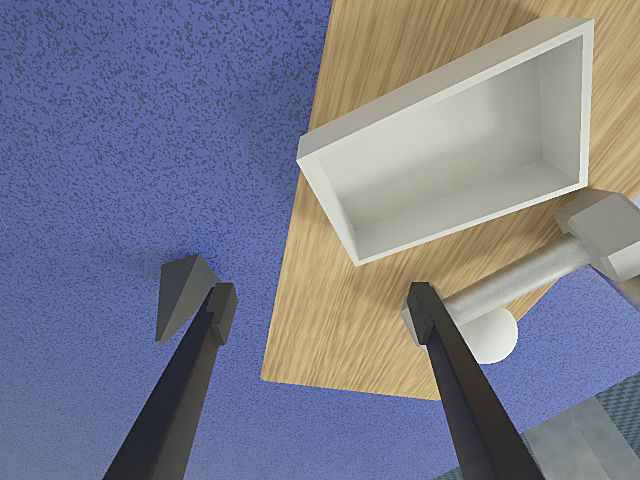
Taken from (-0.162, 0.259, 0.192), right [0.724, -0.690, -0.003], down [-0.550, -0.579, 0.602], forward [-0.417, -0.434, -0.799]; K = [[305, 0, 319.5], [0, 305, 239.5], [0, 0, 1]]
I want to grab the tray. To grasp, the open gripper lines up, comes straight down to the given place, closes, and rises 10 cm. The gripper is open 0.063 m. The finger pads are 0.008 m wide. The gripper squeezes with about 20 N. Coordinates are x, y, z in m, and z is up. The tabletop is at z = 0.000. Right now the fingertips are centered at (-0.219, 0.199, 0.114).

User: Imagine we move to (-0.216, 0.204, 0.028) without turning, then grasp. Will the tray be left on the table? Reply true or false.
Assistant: false
